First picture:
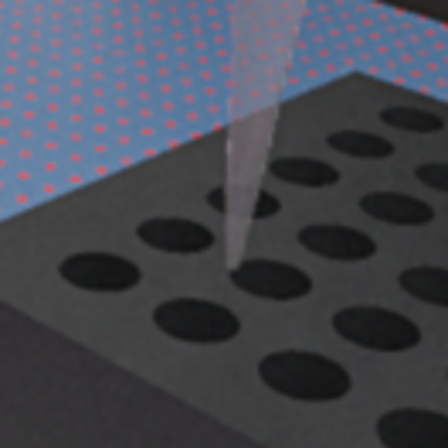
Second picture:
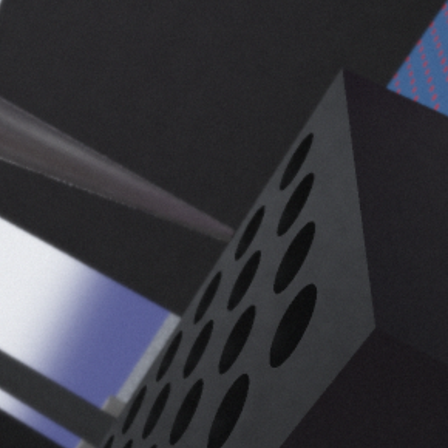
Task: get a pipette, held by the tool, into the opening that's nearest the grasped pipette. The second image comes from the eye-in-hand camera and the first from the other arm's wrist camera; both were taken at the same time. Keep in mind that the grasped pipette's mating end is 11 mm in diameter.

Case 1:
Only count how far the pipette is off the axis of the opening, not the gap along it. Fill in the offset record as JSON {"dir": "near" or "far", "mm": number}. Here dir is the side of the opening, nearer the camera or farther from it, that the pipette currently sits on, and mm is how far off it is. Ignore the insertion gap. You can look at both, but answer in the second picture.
{"dir": "far", "mm": 3.7}
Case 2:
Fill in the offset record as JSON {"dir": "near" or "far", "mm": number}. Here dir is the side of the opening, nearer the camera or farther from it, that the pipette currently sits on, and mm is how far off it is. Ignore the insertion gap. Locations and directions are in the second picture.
{"dir": "far", "mm": 3.7}
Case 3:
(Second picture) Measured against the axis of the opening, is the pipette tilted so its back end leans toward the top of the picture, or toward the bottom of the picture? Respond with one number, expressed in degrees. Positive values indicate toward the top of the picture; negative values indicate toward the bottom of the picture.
-3
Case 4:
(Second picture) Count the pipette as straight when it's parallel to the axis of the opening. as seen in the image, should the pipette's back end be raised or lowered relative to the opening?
it should be raised.
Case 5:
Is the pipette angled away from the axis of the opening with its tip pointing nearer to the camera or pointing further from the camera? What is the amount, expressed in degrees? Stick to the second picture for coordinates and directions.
Nearer, 1°
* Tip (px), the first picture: [231, 265]
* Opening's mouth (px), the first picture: [196, 320]
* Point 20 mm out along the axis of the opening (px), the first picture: [211, 192]
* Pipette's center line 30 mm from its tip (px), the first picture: [260, 60]
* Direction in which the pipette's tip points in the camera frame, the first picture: [-0.07, 0.94, 0.35]
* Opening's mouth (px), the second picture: [294, 257]
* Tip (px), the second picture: [230, 236]
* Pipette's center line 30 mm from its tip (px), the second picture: [58, 156]
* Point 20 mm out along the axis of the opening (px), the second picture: [172, 194]
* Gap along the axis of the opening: 0.0088 m
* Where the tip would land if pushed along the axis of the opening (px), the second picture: [283, 264]
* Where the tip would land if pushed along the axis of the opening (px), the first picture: [224, 320]
